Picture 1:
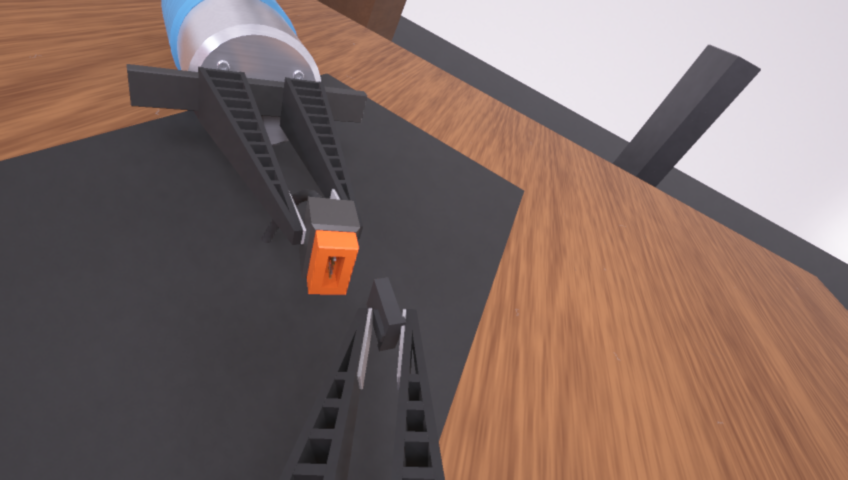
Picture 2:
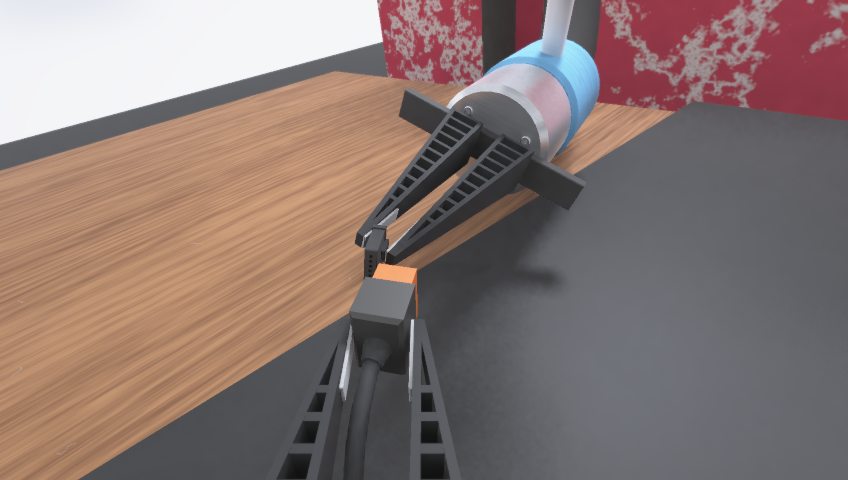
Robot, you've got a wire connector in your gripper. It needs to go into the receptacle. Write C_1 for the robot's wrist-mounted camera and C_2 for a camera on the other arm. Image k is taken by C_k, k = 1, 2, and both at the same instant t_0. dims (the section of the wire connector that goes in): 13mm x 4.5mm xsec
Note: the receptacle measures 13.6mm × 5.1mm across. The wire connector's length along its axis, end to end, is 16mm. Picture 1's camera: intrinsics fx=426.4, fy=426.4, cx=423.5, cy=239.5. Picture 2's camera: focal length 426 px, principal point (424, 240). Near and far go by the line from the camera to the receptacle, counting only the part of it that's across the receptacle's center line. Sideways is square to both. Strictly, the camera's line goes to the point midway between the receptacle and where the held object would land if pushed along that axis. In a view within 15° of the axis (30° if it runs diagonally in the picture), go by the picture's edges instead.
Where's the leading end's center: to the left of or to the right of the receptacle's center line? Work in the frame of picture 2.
left
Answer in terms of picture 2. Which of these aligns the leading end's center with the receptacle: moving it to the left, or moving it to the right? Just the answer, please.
right
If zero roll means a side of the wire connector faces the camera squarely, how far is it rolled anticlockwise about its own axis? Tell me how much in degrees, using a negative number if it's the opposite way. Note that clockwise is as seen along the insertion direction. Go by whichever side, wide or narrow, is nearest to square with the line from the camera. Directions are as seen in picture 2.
-14.7
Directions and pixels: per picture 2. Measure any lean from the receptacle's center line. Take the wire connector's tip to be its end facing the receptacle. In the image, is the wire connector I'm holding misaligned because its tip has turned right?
Yes
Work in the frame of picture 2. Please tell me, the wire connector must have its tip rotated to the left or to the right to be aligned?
To the left.
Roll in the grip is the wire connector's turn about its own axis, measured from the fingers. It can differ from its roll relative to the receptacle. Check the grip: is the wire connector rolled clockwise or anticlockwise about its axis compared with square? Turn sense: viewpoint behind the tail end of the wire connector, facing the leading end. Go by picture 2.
clockwise
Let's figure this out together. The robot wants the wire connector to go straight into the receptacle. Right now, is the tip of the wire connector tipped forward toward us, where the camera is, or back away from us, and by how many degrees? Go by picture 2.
Forward toward us, 8.4 degrees.
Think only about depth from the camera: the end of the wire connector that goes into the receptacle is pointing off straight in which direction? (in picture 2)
Toward the camera
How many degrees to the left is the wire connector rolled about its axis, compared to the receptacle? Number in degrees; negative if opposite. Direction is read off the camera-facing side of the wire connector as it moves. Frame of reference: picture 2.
-4.4
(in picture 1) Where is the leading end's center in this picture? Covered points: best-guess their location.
(376, 290)
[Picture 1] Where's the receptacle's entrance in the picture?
(333, 272)
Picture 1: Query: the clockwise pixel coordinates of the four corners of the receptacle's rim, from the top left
(328, 256), (345, 256), (337, 287), (321, 287)
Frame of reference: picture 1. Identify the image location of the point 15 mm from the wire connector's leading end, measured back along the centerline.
(390, 332)
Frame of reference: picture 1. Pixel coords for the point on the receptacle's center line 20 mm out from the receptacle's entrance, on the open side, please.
(341, 323)
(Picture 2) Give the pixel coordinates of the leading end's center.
(370, 266)
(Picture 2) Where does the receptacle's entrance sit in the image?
(399, 289)
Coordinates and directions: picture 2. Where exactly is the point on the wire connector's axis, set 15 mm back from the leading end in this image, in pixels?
(378, 243)
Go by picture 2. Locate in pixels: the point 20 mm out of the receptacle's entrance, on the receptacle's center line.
(413, 251)
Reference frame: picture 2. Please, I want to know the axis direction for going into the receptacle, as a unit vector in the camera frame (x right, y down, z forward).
[-0.21, 0.59, -0.78]
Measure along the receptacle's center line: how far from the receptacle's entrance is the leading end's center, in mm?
8 mm
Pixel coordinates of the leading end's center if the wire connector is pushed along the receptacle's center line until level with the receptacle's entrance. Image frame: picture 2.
(362, 282)
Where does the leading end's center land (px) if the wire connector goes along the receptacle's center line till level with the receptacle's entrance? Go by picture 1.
(372, 271)
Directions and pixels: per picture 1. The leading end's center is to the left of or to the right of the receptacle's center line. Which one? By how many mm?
right, 12 mm
